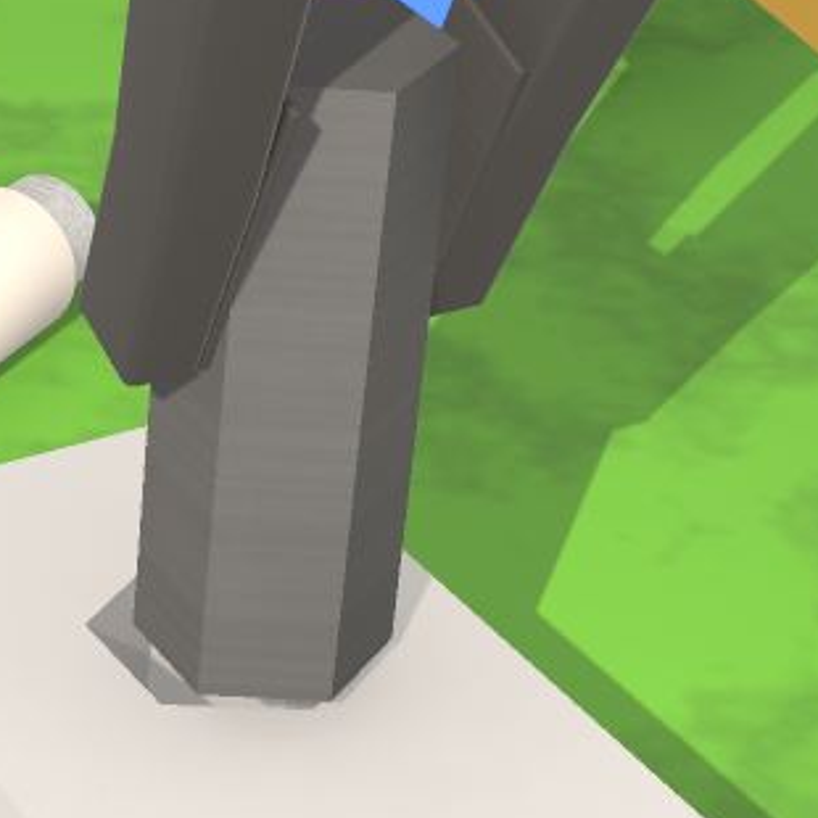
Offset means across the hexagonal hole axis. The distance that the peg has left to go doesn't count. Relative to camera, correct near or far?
Far
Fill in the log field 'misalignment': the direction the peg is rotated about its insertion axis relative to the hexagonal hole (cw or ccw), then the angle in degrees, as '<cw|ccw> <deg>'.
cw 2
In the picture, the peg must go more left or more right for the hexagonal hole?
More left
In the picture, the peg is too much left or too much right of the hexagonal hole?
Too much right
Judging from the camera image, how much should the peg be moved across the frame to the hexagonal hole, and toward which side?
3 mm toward the left
